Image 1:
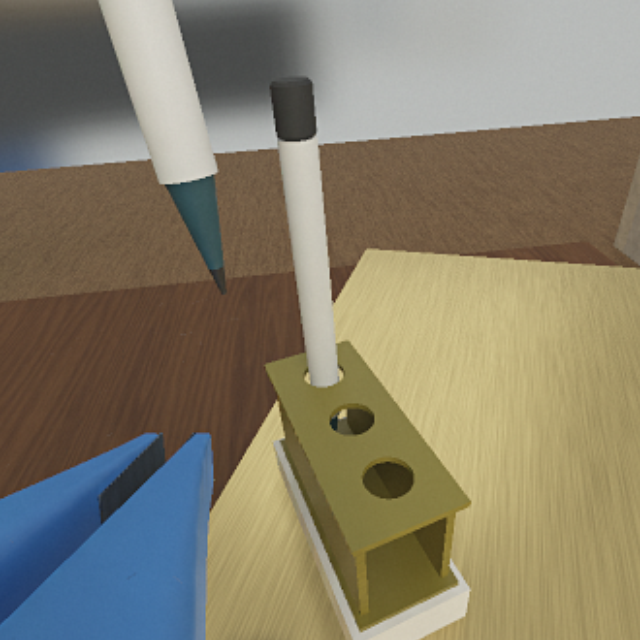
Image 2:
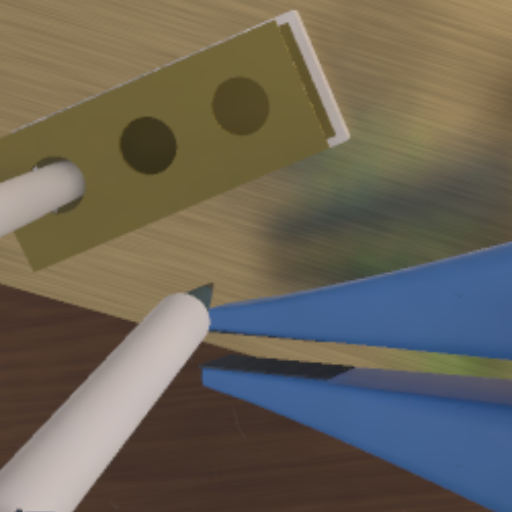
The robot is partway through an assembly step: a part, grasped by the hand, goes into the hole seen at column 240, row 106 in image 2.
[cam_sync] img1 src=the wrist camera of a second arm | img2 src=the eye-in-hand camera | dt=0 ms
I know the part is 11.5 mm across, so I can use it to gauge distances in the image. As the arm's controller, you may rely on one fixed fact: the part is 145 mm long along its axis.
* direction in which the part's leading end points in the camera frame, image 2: [0.10, -0.29, 0.95]

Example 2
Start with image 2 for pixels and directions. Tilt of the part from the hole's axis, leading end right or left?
right

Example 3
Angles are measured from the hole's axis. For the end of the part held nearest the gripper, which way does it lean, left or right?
left
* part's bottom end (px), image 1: (224, 293)

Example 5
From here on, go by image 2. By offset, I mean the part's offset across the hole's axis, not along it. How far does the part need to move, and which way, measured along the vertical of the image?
35.9 mm toward the top

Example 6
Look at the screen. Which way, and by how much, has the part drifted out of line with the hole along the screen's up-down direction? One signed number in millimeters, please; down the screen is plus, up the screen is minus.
+35.9 mm
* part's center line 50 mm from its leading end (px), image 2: (146, 361)

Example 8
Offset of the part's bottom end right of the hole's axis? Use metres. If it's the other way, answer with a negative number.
0.0004
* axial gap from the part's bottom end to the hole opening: 0.0662 m
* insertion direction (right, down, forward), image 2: [-0.01, -0.21, 0.98]
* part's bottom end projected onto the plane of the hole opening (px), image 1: (269, 483)
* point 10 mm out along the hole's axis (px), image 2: (235, 108)
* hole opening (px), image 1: (388, 477)
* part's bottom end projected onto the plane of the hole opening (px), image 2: (245, 237)
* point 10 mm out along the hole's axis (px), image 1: (387, 454)
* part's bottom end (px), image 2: (211, 285)
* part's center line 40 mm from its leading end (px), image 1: (163, 92)

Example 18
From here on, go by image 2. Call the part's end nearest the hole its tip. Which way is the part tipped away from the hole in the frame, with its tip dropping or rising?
rising

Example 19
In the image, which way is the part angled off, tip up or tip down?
Tip up
